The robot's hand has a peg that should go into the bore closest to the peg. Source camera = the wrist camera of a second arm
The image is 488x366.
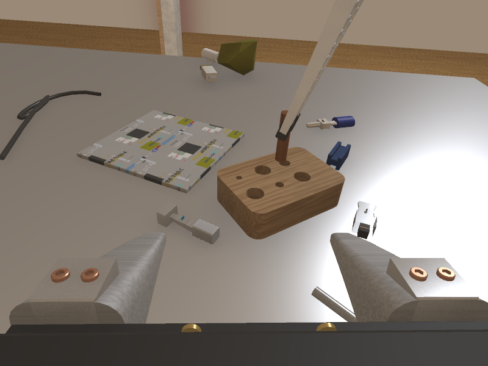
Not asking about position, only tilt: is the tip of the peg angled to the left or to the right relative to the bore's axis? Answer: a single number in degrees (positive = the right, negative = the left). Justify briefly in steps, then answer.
Tip at (280,159)
30 mm back along its center line: (285,126)
If it were straight, that would be at (284,127)
The difference has a component of 0.2 px to the right
At about 1.27 px/mm, that's 0.2 / 1.27 = 0.2 mm
Its top leans asin(0.2 / 30) = 0° that way
=> 0
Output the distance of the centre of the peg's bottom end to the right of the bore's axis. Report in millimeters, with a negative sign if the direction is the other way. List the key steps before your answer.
Tip at (280,159), bore at (284,162)
Gap along the axis ≈ 3.0 mm
Pushed straight in, it lands at (280,162)
Its miss has a component of 4.5 px to the left
Scale that way ≈ 1.18 px/mm
Offset = 4.5 / 1.18 = 3.8 mm
=> -3.8
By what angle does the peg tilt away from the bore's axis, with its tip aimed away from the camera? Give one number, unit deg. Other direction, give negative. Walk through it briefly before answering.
If it were straight, the peg would be seen about 59° from end-on
It's seen about 61° from end-on
Its top leans 61 - 59 = 2° further from the camera, so its tip points nearer to the camera
=> -2
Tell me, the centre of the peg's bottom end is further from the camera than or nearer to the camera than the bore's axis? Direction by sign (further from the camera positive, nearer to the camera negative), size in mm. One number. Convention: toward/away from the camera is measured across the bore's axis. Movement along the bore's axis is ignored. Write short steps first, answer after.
Tip at (280,159), bore at (284,162)
Gap along the axis ≈ 3.0 mm
Pushed straight in, it lands at (280,162)
Its miss has a component of 0.1 px further from the camera
Scale that way ≈ 0.62 px/mm
Offset = 0.1 / 0.62 = 0.2 mm
=> 0.2
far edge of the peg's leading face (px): (280,156)
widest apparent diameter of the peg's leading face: 11 px
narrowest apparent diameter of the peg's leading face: 5 px
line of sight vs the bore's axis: 58°
